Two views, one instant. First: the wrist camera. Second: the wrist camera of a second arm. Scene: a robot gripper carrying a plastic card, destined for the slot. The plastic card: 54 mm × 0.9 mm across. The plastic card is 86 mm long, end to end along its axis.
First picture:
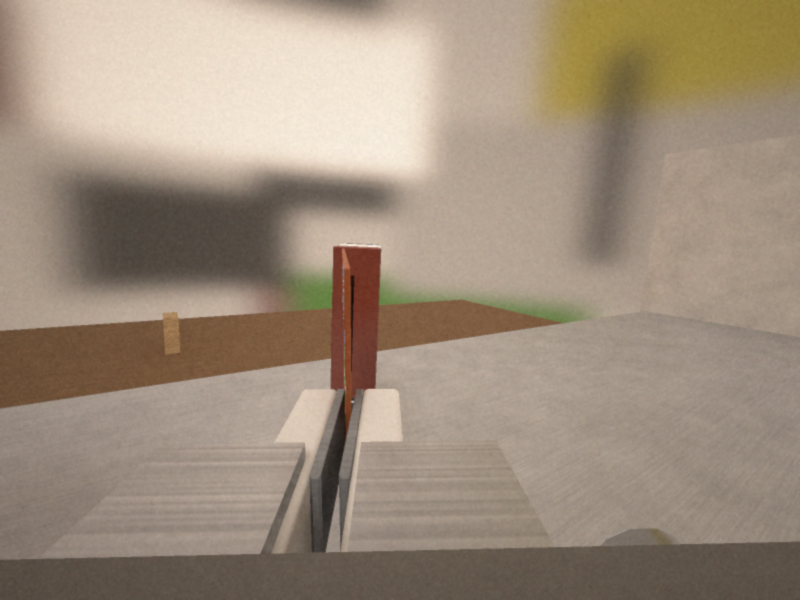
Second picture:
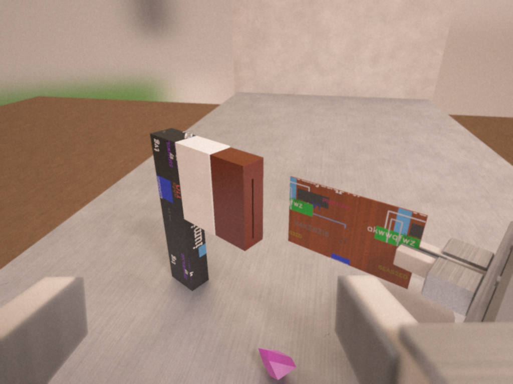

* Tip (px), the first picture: (344, 318)
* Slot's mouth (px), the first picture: (351, 331)
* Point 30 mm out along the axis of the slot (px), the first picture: (346, 349)
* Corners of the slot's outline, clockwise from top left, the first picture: (350, 276), (354, 276), (351, 382), (347, 382)
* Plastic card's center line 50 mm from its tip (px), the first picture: (345, 363)
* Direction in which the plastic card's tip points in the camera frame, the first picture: [-0.16, -0.17, 0.97]
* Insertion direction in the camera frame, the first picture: [-0.08, -0.17, 0.98]
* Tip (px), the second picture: (289, 210)
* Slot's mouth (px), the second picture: (252, 210)
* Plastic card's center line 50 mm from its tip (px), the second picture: (357, 233)
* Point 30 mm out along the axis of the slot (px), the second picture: (283, 223)
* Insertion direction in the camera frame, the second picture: [-0.76, -0.30, 0.58]
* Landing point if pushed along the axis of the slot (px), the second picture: (251, 194)
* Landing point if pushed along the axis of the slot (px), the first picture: (349, 302)
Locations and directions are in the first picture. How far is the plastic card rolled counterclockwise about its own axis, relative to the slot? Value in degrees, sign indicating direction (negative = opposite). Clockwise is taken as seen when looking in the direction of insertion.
+2
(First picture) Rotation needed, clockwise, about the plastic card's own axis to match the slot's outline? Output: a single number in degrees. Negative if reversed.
+2
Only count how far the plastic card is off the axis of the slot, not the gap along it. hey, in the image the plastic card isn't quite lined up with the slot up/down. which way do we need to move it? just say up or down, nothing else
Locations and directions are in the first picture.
down
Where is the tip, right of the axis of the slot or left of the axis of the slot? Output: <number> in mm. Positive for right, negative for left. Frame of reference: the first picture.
-0.3
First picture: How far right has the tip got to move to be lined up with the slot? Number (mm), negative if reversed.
+0.3
